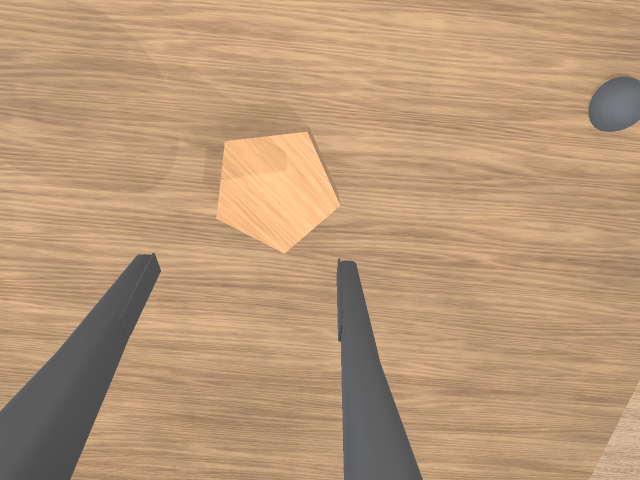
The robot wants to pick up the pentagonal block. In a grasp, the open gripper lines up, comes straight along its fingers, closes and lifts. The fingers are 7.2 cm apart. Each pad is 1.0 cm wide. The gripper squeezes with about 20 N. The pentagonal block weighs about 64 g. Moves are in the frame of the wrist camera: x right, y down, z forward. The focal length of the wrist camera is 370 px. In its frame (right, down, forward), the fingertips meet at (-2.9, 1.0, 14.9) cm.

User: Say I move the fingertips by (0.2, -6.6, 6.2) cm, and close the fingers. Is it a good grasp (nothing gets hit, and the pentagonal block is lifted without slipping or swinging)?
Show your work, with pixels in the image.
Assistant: Open fingertips: (210, 140) and (336, 144)
Their height above the table: 1.8 cm
Way in: clear.
The fingers overlap it by 1.6 cm from their tips.
Width at the pads: 5.4 cm
Once gripped, the pads press on it about 20° from head-on.
Weight: about 64 g
Center of mass: (277, 186)
The pads can hold that.
Answer: Yes

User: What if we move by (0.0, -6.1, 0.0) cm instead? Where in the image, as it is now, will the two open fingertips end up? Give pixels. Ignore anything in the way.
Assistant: (158, 111) and (337, 117)

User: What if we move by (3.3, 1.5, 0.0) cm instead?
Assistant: (240, 298) and (419, 304)

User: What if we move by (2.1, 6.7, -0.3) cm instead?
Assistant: (208, 431) and (391, 437)

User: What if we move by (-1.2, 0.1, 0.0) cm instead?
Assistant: (128, 263) and (307, 269)
